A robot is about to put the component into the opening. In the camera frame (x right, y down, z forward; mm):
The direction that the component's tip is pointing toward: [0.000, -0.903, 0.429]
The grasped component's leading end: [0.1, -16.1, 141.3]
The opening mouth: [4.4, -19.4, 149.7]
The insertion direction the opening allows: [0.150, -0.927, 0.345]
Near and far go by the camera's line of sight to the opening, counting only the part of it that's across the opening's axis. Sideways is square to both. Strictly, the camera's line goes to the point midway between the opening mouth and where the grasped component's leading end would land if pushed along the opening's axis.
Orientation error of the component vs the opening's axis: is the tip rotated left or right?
left
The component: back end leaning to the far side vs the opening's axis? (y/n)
no
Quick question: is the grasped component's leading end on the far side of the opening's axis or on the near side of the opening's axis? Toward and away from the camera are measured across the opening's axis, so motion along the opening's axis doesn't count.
near side
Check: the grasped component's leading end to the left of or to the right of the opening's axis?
left
